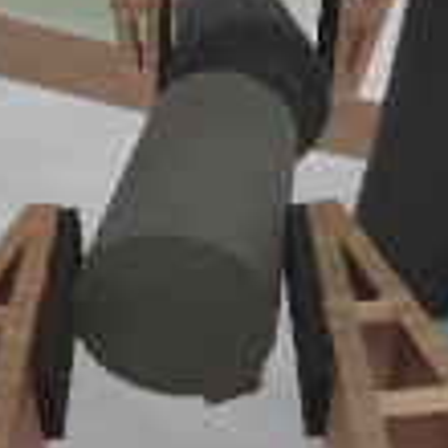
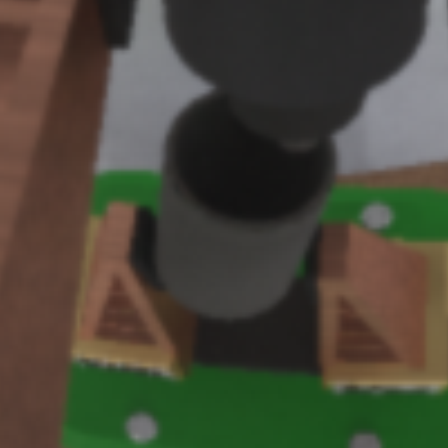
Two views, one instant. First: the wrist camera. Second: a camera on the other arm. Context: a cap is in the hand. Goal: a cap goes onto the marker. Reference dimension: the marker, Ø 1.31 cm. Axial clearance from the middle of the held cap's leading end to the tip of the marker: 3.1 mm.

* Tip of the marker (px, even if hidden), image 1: (259, 134)
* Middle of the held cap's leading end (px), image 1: (221, 139)
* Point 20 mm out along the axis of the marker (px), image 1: (274, 193)
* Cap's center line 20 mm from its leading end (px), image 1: (193, 243)
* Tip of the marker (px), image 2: (297, 134)
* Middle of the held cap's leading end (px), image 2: (251, 154)
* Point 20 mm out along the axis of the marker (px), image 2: (299, 245)
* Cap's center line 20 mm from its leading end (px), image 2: (233, 226)
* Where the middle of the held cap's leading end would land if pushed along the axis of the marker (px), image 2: (250, 135)
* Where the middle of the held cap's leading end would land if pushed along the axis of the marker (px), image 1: (220, 131)
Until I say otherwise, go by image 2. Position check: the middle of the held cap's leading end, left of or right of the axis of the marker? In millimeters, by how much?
4.2 mm left
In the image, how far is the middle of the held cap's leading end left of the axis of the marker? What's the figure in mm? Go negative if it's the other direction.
4.2
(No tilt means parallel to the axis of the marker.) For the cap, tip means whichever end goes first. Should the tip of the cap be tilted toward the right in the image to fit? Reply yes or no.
no
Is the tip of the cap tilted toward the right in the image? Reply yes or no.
yes
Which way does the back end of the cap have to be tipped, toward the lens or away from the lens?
Toward the lens
